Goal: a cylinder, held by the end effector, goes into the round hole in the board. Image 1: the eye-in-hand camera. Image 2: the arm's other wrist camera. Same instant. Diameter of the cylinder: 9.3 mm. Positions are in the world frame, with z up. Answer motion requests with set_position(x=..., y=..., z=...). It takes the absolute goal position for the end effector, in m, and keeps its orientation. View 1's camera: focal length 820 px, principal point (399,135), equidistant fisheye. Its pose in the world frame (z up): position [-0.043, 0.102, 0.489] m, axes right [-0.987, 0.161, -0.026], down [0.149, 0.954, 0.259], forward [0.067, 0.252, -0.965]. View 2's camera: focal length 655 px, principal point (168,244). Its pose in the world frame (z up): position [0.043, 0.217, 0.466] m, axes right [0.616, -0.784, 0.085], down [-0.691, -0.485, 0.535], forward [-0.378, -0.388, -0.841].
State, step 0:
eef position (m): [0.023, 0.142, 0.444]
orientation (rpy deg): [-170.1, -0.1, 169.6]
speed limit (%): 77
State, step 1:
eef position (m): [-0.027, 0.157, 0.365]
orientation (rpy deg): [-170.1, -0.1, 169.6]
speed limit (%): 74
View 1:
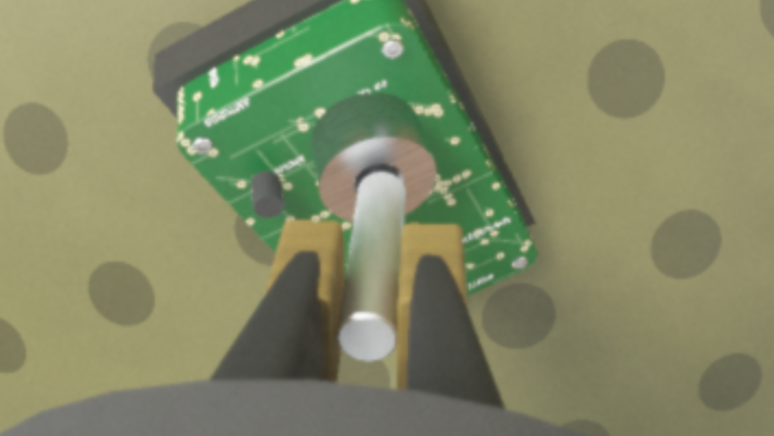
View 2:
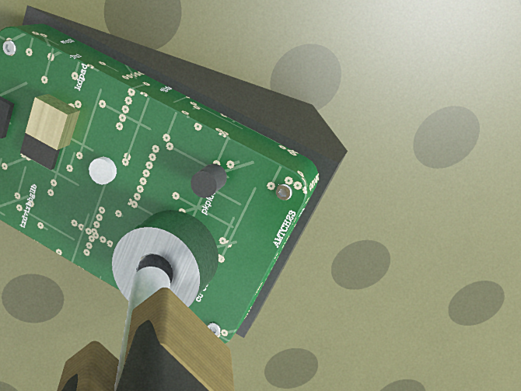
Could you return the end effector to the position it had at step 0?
set_position(x=0.023, y=0.142, z=0.444)
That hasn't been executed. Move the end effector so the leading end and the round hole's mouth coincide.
set_position(x=-0.026, y=0.156, z=0.361)
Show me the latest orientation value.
[-170.1, -0.1, 169.6]
